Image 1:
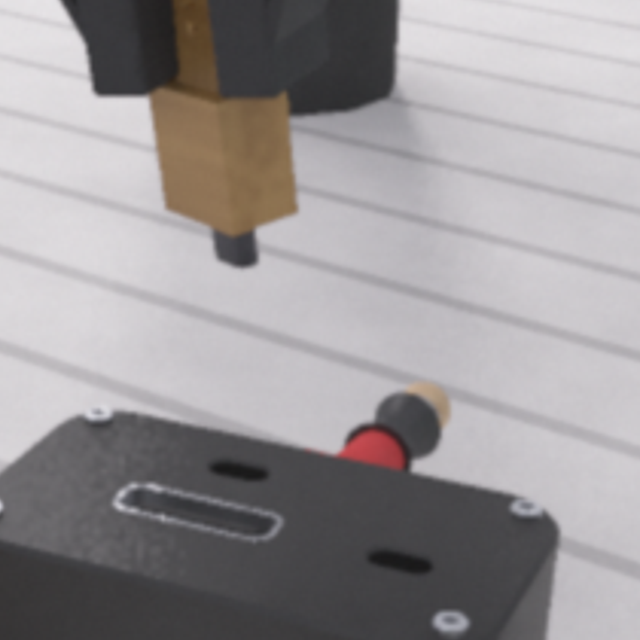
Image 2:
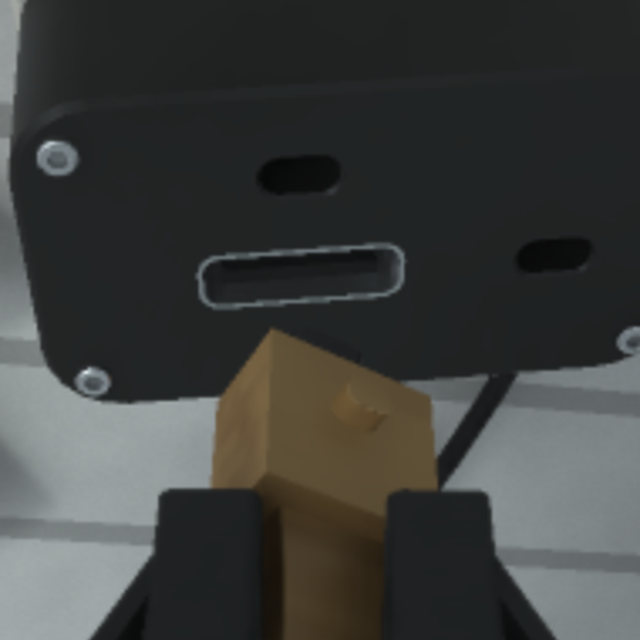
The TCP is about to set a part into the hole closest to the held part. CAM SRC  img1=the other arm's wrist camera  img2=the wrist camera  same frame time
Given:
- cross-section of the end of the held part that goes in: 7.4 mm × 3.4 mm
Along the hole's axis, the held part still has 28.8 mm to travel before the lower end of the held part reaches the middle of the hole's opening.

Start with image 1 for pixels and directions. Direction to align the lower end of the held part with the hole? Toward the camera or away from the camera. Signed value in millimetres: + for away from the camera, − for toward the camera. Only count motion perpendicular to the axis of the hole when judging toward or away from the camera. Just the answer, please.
-1.7
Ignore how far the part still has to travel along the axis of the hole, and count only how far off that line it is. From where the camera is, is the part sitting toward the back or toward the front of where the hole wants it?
back
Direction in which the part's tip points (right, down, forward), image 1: [0.11, 0.81, 0.58]
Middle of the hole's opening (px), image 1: (239, 469)
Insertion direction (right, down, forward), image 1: [-0.01, 0.80, 0.60]
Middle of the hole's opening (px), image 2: (300, 177)
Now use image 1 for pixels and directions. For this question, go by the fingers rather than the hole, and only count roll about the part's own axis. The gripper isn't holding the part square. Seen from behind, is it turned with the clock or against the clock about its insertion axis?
It's turned with the clock.
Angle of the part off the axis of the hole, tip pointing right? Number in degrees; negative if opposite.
7
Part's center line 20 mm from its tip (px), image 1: (216, 99)
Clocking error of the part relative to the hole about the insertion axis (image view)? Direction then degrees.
CW 30 deg
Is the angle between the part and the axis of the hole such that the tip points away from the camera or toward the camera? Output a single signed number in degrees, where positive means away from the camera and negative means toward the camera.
-1
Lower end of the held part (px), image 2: (324, 348)
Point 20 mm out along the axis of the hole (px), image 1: (238, 331)
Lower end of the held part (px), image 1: (237, 260)
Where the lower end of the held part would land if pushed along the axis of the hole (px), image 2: (291, 166)
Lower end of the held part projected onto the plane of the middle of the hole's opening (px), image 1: (237, 463)
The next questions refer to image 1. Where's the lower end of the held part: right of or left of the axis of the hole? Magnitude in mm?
0.2 mm left
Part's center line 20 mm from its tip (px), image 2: (323, 522)
